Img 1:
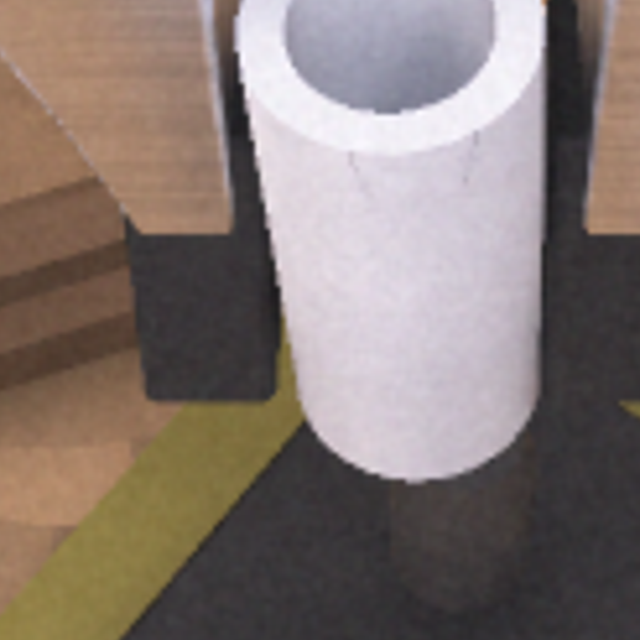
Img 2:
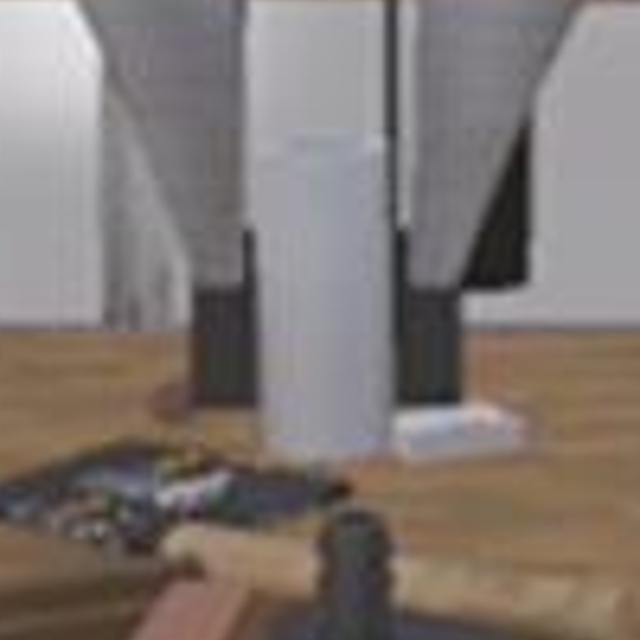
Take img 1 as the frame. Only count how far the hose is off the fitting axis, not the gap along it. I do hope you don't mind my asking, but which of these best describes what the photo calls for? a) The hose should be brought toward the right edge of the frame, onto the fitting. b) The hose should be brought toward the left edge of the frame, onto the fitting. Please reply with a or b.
a
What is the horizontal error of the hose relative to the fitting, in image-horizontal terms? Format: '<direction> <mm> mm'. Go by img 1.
left 3.4 mm
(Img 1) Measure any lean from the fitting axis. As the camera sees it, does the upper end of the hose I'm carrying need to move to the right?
Yes
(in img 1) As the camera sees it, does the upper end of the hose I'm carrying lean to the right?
No
